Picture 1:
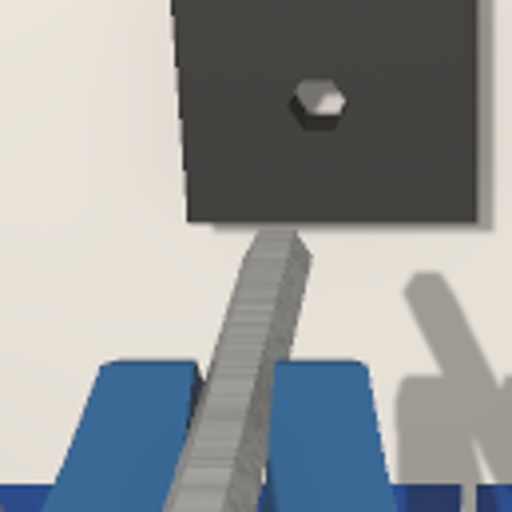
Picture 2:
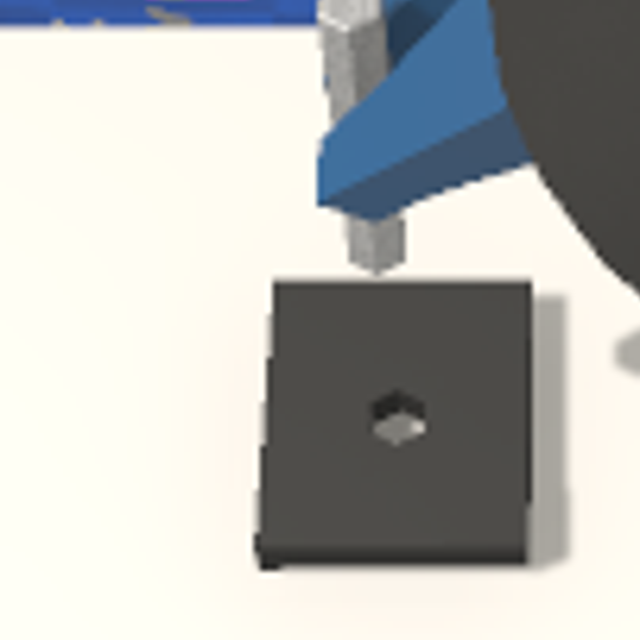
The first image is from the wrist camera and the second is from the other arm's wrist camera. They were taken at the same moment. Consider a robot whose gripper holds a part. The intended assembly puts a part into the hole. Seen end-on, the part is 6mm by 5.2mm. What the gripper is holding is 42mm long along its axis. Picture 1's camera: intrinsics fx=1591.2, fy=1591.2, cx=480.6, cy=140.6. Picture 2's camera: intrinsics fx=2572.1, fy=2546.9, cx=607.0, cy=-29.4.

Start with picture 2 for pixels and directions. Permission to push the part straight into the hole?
Yes. It's lined up and straight, so push it straight in.
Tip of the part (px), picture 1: (278, 254)
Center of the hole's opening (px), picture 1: (317, 106)
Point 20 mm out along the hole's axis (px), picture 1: (298, 180)
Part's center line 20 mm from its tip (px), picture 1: (246, 372)
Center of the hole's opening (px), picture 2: (396, 416)
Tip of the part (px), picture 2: (377, 251)
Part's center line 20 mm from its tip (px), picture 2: (365, 142)
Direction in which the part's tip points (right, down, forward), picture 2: [-0.02, 0.58, 0.81]
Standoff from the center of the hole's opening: 36.2 mm
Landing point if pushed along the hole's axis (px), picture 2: (395, 416)
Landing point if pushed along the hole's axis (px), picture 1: (318, 105)
